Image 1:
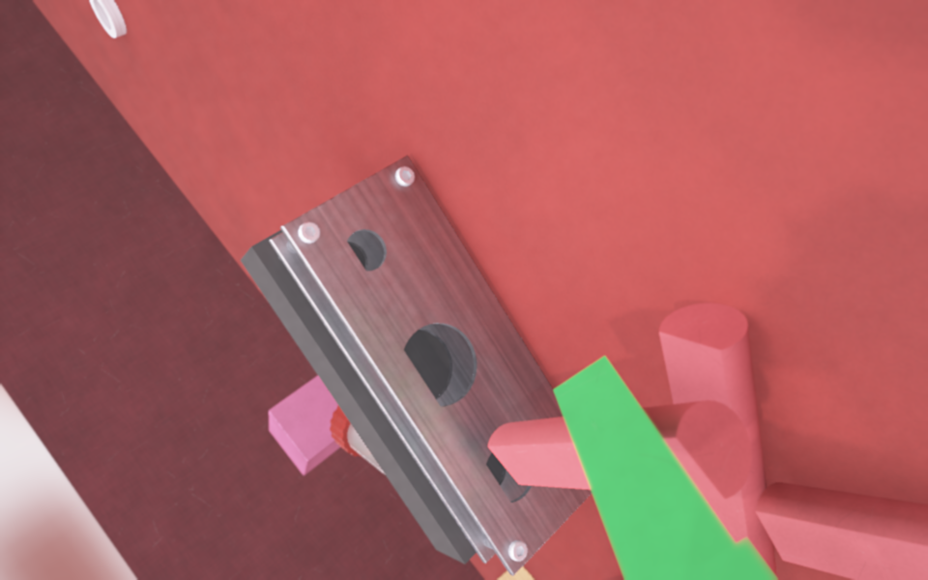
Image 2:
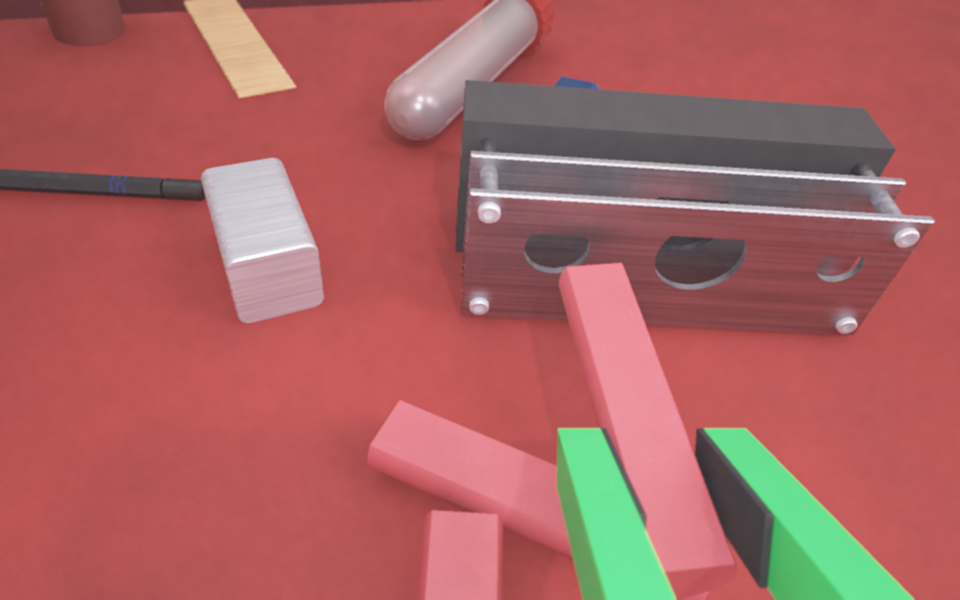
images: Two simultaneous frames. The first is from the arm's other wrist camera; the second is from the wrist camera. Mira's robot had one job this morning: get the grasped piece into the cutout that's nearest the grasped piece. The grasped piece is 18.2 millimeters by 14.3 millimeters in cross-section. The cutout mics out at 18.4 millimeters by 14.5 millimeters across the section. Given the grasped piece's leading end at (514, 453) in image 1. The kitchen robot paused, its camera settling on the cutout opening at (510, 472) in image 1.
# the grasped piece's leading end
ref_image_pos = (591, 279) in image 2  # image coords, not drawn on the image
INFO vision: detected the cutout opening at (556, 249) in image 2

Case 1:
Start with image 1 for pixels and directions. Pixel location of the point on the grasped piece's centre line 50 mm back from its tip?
(612, 451)
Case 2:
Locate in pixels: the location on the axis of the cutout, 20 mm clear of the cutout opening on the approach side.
(545, 479)
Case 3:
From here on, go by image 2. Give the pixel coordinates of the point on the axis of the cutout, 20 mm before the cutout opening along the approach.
(562, 299)
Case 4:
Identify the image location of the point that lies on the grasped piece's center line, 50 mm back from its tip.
(642, 434)
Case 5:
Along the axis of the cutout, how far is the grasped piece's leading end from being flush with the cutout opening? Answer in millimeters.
11.5 mm
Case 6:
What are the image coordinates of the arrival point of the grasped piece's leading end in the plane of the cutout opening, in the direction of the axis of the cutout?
(587, 251)
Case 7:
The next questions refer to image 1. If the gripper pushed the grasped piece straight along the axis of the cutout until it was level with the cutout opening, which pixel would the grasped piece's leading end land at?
(495, 450)
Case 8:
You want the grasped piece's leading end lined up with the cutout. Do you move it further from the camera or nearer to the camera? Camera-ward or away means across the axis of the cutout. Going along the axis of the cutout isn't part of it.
further
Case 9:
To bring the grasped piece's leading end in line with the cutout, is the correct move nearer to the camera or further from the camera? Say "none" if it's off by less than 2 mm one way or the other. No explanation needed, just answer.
further
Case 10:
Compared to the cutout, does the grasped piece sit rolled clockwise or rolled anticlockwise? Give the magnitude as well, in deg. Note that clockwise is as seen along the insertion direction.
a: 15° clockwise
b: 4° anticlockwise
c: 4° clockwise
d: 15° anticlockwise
b
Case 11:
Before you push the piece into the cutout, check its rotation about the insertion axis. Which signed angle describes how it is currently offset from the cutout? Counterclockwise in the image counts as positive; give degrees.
+4°
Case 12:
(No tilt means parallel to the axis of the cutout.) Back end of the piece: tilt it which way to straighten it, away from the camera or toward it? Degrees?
Away from the camera, 5°
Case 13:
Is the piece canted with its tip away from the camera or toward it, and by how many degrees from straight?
Tip away from the camera, 5°
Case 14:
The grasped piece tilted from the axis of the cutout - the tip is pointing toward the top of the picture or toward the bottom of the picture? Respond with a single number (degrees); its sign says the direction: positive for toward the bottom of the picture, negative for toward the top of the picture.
4
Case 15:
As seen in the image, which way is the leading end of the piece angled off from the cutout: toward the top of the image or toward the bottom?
bottom
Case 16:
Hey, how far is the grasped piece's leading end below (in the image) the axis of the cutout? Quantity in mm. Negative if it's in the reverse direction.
-6.0
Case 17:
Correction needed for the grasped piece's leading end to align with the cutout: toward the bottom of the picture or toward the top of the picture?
down
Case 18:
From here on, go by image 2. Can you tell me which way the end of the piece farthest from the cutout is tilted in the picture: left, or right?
Right
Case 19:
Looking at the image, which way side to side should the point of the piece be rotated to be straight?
Right
